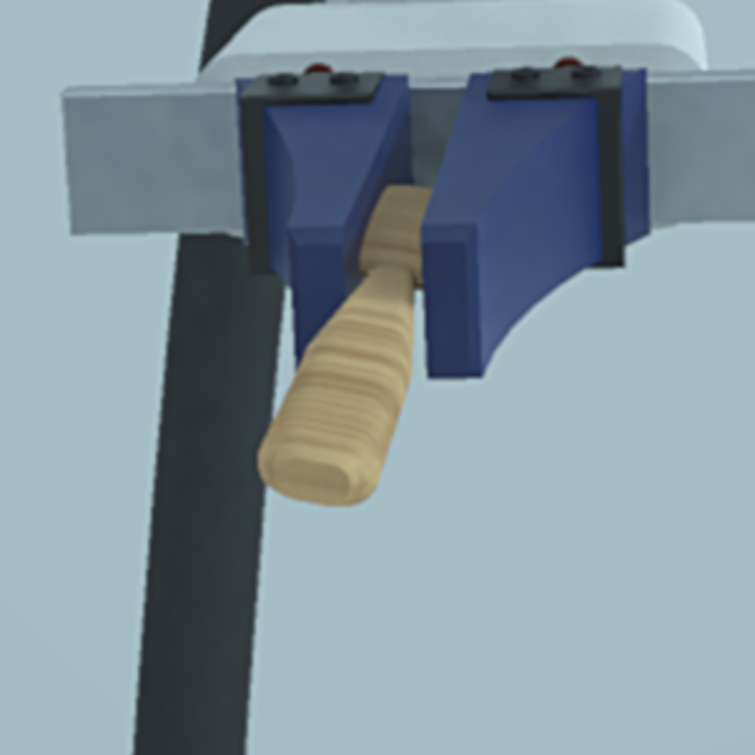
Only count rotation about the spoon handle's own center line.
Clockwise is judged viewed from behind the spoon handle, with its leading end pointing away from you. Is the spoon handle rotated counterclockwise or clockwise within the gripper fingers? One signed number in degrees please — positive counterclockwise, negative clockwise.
+13
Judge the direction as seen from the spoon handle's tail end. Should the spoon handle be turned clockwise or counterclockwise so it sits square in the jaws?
clockwise
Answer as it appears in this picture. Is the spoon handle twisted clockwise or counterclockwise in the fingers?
clockwise
